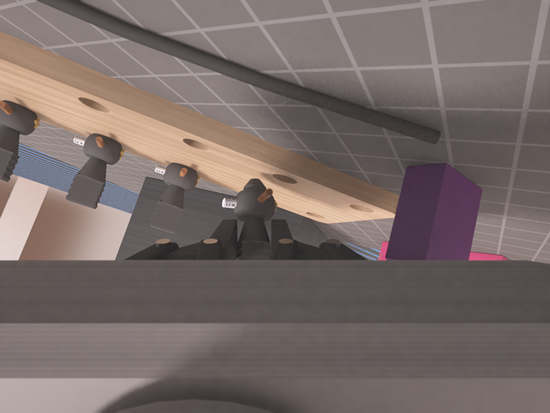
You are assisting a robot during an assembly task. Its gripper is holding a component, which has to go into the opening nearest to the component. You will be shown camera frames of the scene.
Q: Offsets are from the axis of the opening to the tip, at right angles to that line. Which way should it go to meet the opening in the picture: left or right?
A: Right
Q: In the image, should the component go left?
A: No
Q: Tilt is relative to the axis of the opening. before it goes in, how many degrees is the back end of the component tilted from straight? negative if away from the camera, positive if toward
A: +8°
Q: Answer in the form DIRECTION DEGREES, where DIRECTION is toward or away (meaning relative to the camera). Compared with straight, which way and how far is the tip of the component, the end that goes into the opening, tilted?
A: away 8
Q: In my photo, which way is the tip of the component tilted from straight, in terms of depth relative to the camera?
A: Away from the camera
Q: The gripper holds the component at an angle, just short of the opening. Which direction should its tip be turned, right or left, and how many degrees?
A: Right, 16 degrees
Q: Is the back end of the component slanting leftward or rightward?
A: It slants rightward.
